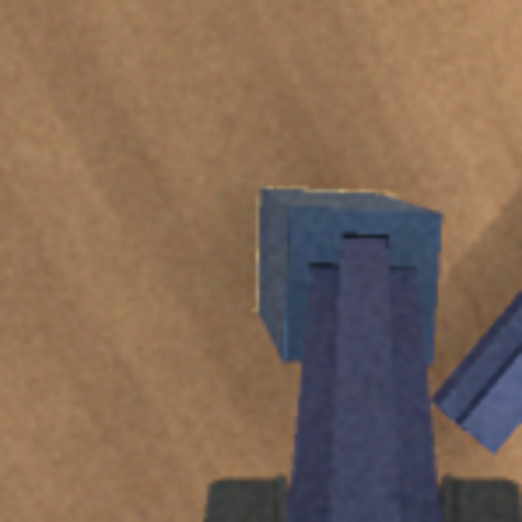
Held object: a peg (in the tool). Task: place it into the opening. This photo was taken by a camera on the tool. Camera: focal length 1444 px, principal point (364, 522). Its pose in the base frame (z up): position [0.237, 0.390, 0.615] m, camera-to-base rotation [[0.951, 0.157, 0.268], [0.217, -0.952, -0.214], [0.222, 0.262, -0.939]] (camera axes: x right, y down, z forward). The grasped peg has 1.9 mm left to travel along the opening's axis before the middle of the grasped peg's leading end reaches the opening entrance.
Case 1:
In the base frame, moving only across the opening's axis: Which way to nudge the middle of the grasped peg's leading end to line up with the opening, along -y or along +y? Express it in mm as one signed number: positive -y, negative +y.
0
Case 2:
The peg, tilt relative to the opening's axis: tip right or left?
Right
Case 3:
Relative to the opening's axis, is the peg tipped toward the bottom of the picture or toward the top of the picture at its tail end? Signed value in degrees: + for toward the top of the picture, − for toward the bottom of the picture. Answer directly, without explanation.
-14
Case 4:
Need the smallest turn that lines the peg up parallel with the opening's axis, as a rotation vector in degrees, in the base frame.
[-15, 4, -1]
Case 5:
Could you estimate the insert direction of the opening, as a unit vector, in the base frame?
[0.09, 0.02, -1.00]
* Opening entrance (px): (362, 288)
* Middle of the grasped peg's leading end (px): (364, 290)
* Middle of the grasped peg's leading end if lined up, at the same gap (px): (365, 290)
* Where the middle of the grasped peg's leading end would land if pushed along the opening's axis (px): (362, 288)
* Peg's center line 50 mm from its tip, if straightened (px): (446, 357)
